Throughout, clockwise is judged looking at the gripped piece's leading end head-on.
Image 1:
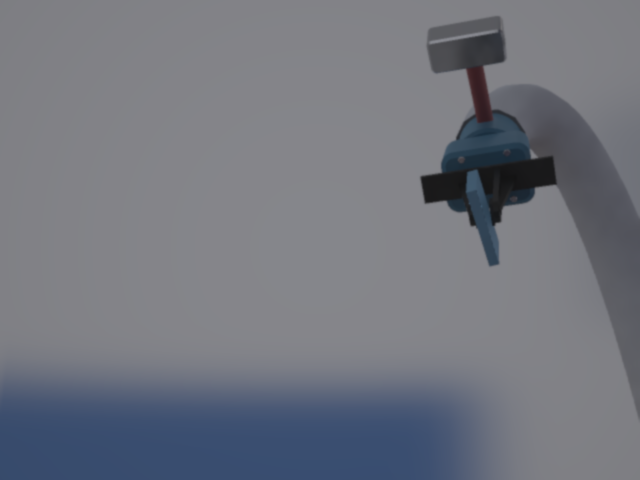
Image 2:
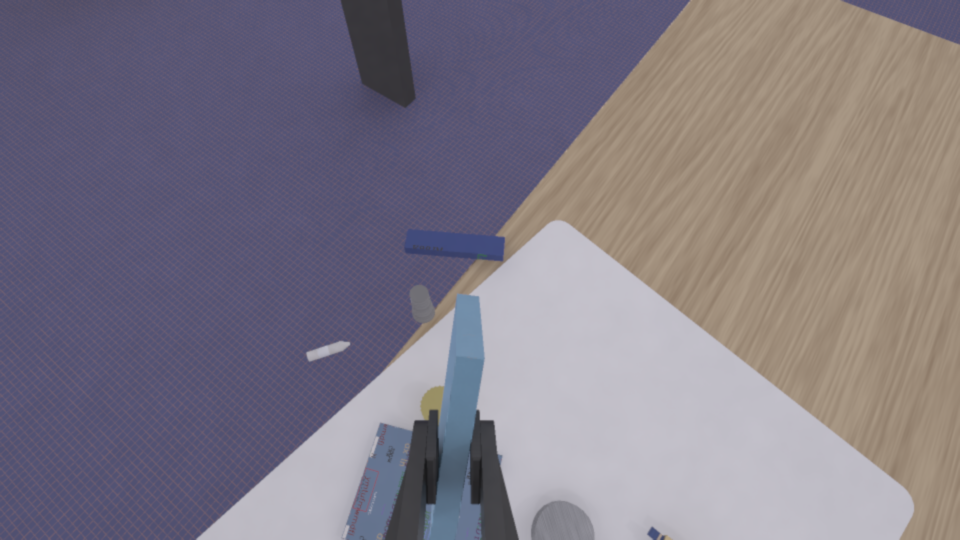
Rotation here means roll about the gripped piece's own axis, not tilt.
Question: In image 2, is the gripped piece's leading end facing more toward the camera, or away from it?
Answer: Away

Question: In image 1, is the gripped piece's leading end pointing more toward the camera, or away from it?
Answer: Toward

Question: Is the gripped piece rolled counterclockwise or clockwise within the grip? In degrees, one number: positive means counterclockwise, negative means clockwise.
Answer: 7
